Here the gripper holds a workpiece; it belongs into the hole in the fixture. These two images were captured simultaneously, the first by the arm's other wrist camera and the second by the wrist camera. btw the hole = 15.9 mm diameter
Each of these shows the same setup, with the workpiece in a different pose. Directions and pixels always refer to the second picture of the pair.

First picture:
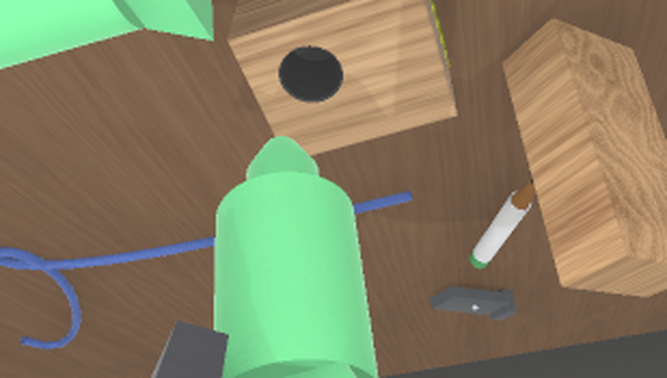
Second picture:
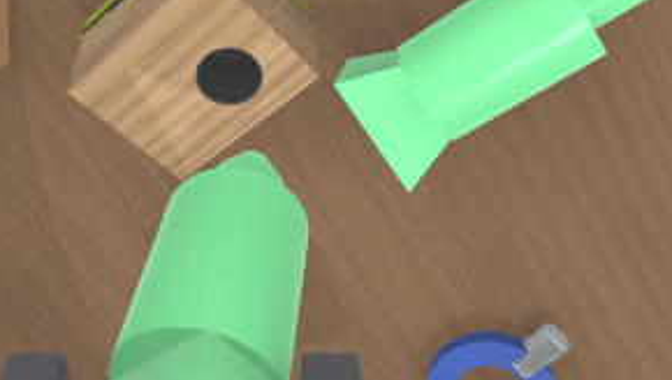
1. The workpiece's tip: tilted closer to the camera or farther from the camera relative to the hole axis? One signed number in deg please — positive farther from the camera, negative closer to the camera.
4
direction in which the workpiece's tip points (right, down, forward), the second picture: [0.16, -0.61, 0.78]

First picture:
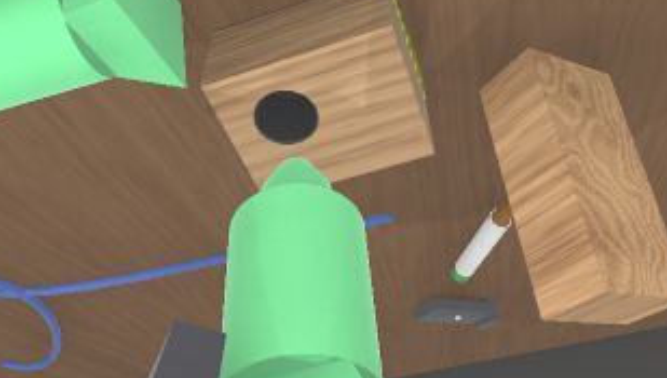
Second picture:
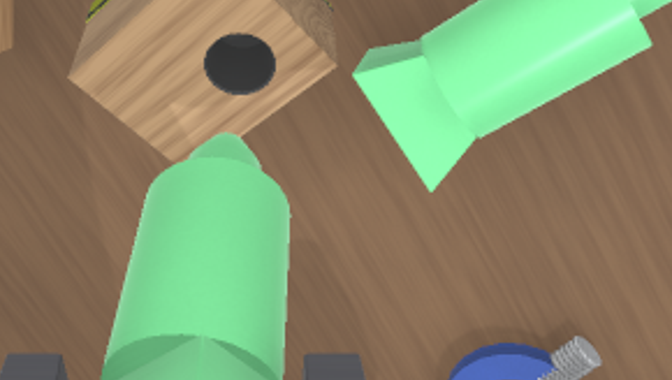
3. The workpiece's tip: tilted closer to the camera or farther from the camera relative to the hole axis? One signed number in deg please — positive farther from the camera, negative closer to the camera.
0
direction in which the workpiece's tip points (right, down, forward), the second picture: [0.08, -0.67, 0.74]

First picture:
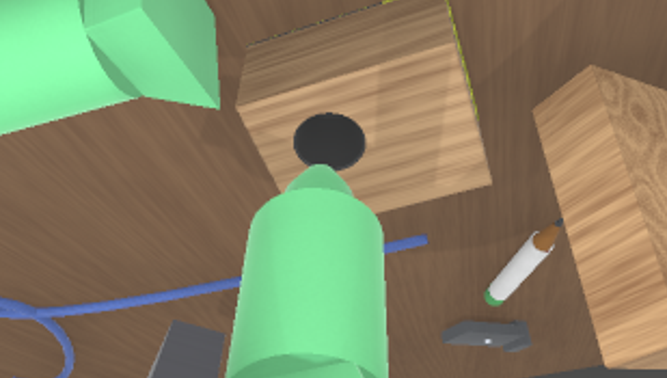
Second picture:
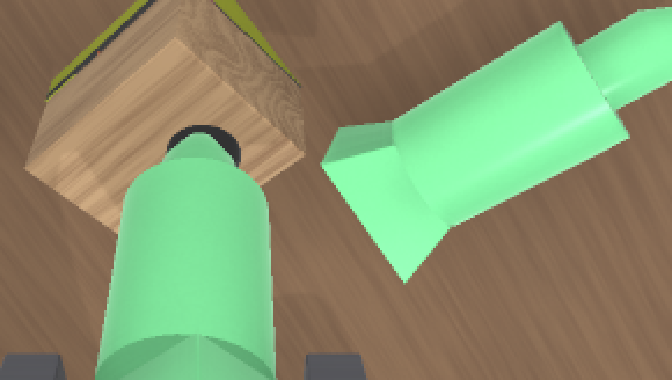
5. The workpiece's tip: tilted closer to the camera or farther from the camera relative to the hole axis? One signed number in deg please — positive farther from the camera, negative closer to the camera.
0
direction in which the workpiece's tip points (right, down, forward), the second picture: [0.00, -0.67, 0.74]

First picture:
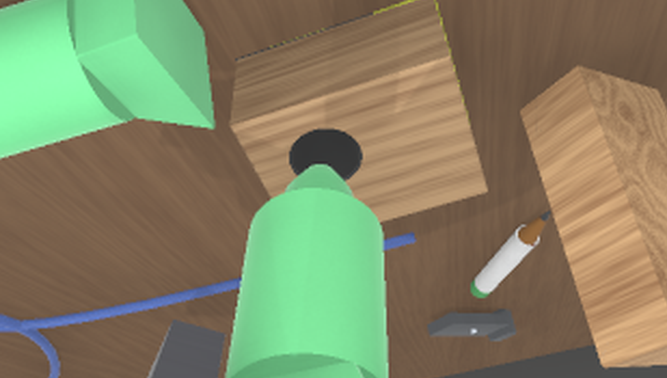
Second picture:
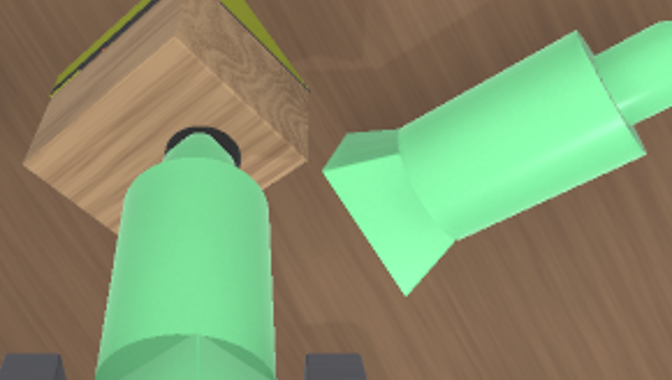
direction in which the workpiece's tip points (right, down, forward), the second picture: [0.00, -0.67, 0.74]

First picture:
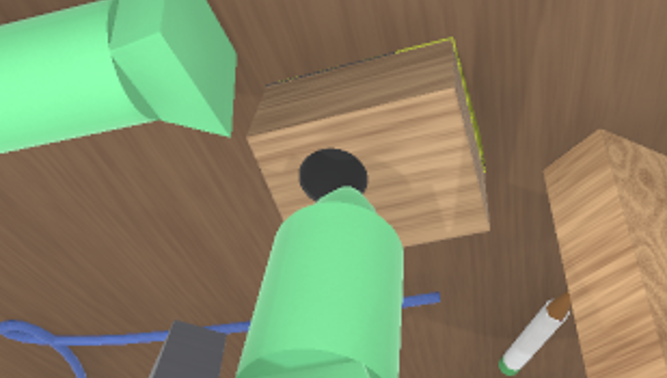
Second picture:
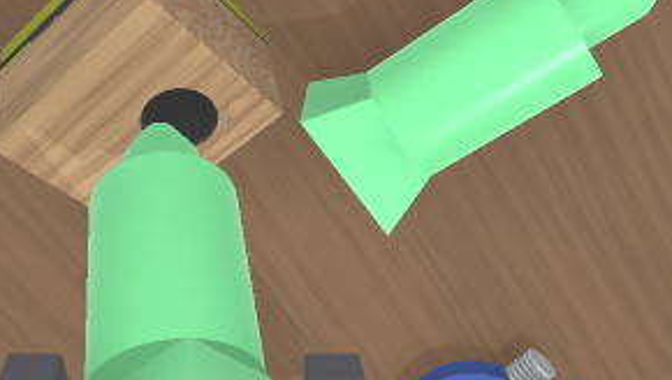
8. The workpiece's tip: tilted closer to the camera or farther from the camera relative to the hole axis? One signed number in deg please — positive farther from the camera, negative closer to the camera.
0
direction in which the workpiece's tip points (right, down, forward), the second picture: [-0.11, -0.70, 0.70]

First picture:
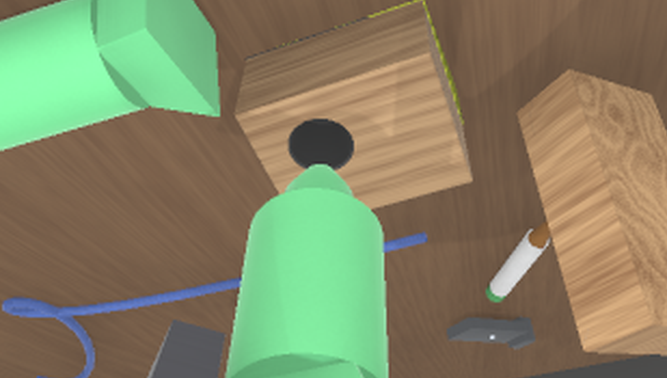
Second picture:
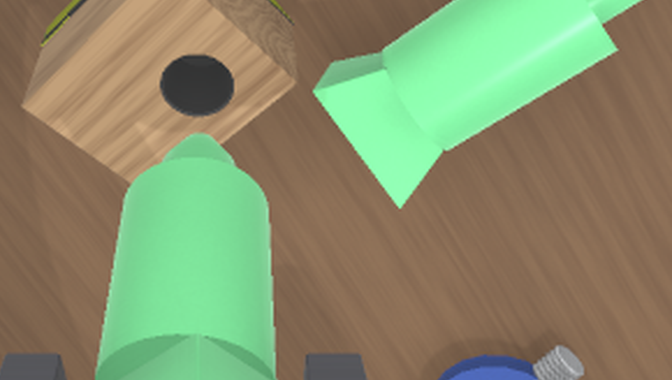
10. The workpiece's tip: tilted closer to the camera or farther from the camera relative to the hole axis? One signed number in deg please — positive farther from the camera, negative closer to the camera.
0
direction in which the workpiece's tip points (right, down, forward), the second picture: [0.00, -0.67, 0.74]
